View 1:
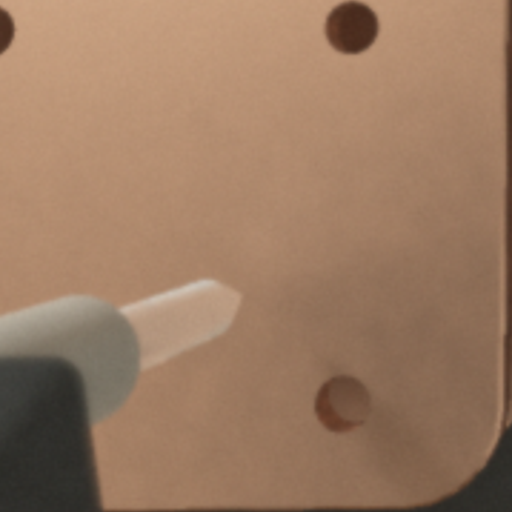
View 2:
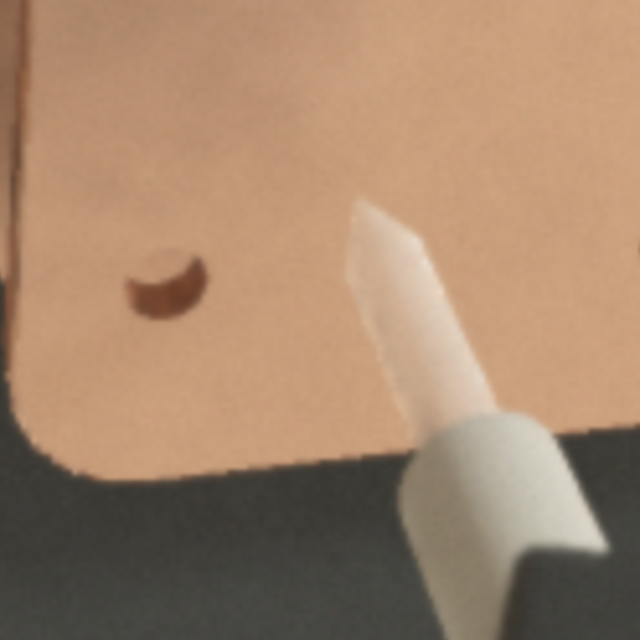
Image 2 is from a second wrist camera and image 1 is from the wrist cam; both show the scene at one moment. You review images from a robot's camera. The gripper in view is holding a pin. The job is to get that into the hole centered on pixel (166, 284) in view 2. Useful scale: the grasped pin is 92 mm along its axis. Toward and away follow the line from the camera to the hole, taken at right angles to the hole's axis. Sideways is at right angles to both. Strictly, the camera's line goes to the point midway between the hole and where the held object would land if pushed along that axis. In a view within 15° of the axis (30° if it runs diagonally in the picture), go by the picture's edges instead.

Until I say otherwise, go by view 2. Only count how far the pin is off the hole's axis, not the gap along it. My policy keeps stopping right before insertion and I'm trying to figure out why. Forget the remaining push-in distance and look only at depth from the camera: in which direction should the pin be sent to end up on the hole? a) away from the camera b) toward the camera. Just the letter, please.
a
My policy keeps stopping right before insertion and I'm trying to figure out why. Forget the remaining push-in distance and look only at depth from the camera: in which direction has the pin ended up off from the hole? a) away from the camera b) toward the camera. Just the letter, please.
b
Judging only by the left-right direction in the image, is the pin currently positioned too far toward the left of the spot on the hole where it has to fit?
No
